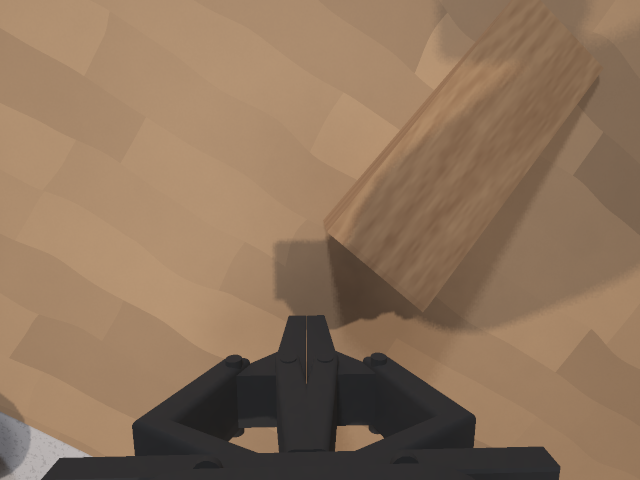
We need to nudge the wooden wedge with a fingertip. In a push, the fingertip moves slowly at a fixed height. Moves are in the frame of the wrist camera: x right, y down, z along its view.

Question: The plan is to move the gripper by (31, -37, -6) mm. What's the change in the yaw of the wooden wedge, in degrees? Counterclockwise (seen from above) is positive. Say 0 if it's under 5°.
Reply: 0

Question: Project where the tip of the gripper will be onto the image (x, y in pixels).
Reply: (388, 239)
